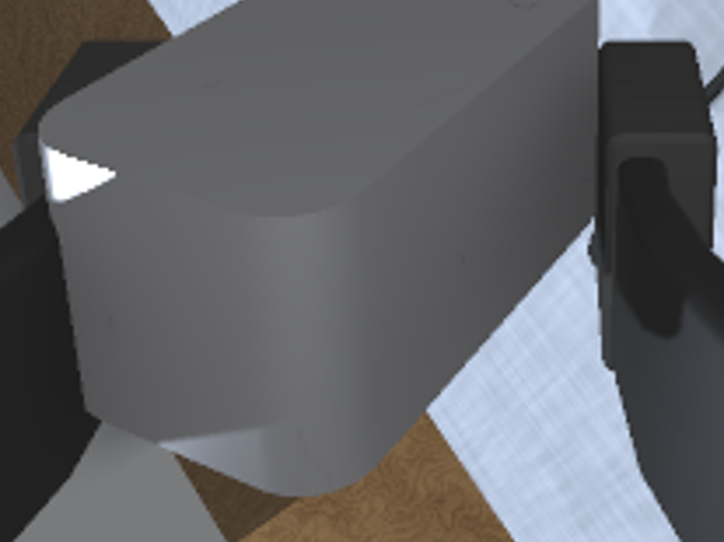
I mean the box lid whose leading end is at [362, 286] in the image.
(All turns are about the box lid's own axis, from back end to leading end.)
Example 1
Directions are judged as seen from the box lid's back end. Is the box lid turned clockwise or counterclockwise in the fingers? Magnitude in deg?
Clockwise, 27.8 degrees
